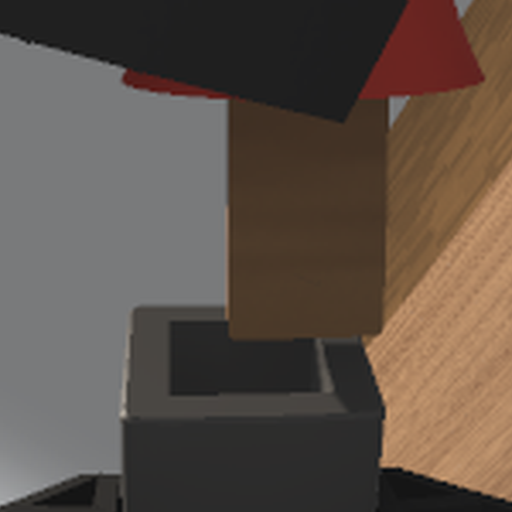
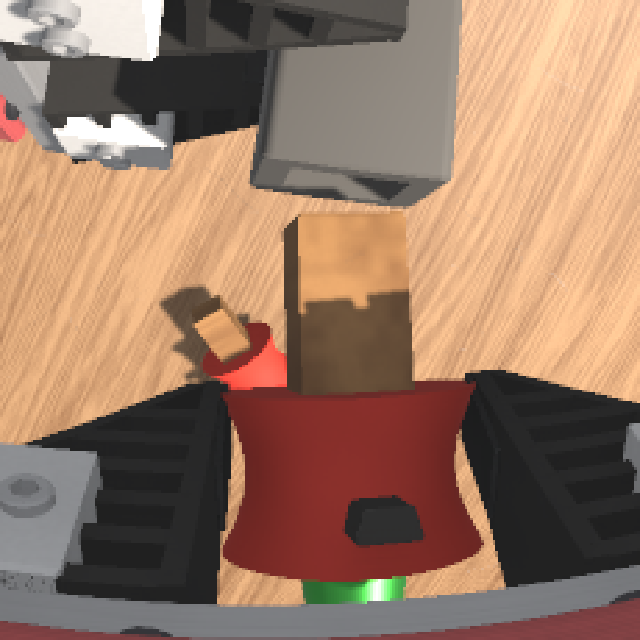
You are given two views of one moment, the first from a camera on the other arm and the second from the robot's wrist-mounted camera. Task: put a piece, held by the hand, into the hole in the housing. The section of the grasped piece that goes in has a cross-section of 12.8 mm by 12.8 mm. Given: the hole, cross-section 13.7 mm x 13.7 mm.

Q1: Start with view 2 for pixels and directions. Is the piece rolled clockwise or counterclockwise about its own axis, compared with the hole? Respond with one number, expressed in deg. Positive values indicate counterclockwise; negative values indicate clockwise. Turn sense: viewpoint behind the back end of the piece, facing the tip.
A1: -2

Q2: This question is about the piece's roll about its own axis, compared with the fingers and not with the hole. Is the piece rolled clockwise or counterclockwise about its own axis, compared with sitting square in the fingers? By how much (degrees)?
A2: 8° clockwise

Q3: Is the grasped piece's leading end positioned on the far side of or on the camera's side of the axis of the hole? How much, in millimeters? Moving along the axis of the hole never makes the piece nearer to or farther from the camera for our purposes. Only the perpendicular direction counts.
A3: 4.8 mm to the far side

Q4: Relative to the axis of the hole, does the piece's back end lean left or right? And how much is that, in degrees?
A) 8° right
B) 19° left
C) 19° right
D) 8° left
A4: A

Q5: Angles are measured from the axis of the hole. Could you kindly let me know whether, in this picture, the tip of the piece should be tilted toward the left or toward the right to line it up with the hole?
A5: The tip should be tilted toward the right.

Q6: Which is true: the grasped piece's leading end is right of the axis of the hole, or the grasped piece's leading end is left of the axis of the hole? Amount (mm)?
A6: 0.3 mm right

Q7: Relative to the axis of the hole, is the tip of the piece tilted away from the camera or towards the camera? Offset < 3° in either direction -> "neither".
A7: neither
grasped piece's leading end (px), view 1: (300, 315)
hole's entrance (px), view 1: (246, 355)
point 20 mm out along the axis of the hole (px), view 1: (251, 145)
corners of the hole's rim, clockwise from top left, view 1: (169, 321), (314, 318), (334, 391), (168, 395)
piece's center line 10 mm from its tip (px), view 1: (302, 208)
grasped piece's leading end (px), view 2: (341, 219)
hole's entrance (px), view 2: (342, 186)
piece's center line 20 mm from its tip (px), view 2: (347, 378)
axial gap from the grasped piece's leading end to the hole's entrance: 3.4 mm
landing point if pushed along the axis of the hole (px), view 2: (344, 193)
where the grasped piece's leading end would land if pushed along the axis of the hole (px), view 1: (298, 348)
